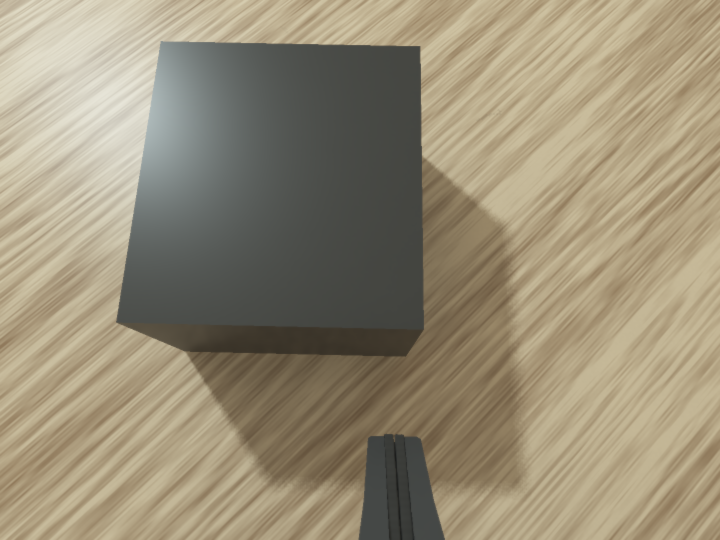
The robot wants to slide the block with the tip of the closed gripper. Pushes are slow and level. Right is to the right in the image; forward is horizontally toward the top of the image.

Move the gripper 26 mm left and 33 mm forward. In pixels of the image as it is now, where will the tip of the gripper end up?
(259, 278)

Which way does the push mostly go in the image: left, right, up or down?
up

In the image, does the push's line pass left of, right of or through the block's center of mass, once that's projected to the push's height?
Left of it

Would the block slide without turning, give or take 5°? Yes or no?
No
